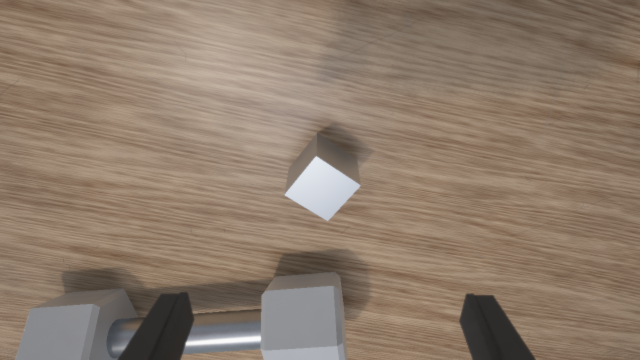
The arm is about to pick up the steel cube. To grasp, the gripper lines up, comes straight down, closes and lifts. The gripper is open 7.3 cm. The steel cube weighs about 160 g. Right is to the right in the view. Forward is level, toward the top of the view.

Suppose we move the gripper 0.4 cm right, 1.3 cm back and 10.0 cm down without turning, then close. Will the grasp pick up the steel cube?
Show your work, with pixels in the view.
Open fingertips: (261, 167) and (407, 167)
Their height above the table: 2.0 cm
Way in: clear.
The fingers overlap it by 0.7 cm from their tips.
They meet a corner or a slope.
That's too steep for friction to hold.
Answer: No

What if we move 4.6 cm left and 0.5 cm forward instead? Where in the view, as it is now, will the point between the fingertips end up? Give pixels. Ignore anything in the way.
(152, 290)

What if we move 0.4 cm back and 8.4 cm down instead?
(326, 166)

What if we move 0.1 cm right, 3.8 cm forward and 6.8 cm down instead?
(330, 88)
